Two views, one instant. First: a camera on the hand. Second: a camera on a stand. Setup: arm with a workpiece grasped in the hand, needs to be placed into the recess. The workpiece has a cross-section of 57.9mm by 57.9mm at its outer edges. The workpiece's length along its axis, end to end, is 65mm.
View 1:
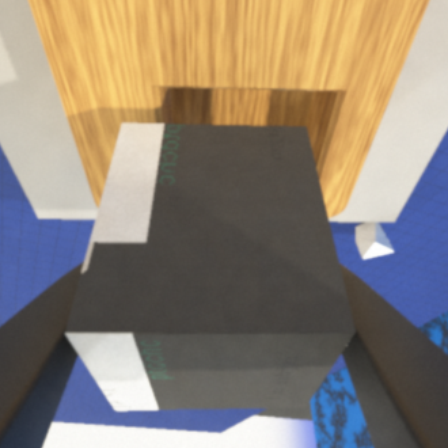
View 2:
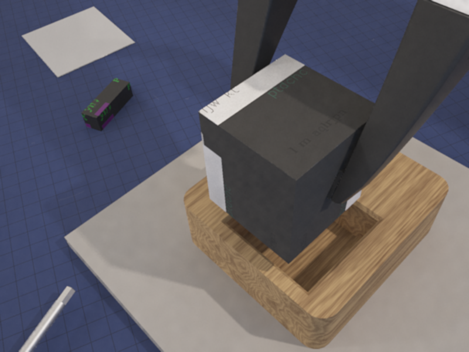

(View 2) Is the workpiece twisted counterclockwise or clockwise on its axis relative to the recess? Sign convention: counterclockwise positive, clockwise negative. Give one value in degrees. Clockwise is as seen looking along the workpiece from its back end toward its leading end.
0
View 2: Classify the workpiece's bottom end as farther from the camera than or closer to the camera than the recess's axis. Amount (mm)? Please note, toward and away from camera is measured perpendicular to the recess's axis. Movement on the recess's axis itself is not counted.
5 mm farther
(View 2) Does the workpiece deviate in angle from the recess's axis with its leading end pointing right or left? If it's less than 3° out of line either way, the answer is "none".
none
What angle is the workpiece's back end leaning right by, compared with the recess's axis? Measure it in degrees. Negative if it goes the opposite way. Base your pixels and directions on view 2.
0
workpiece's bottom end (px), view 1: (214, 185)
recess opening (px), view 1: (243, 157)
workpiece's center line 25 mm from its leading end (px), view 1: (213, 243)
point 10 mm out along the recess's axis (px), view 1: (245, 176)
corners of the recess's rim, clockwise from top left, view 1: (158, 90), (339, 94), (307, 206), (170, 205)
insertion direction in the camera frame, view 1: [-0.02, -0.72, 0.70]
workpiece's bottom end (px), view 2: (284, 198)
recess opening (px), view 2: (301, 220)
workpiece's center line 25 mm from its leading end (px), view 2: (286, 168)
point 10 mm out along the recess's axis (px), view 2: (302, 209)
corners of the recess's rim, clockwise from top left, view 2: (225, 221), (296, 162), (378, 219), (308, 290)
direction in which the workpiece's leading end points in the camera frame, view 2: [0.04, 0.65, 0.76]
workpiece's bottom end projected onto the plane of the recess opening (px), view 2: (283, 211)
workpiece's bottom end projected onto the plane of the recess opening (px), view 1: (214, 161)
